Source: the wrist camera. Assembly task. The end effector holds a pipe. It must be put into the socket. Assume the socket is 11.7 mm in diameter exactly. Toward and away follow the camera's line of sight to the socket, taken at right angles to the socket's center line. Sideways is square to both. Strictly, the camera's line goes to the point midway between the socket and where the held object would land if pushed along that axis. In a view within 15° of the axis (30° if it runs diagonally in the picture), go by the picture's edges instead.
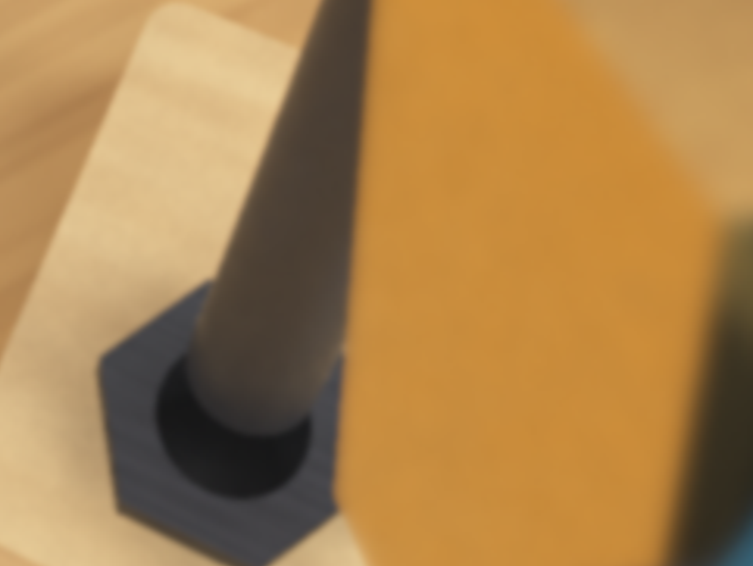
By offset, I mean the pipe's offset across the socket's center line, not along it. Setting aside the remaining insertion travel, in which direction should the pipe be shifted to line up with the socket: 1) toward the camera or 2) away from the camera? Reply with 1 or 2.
1
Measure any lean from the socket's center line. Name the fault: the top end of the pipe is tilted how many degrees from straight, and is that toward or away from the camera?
7 degrees away from the camera
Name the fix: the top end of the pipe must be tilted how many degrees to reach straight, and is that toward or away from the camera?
7 degrees toward the camera
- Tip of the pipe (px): [252, 370]
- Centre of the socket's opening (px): [233, 419]
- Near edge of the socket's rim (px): [198, 487]
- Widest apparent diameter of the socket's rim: 166 px
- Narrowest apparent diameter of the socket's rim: 148 px
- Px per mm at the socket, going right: 14.1
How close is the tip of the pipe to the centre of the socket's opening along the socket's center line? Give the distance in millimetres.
Can't tell exactly from nearly end-on: roughly 0 to 18 mm. A side view would help.
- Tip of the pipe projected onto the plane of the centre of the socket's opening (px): [244, 384]
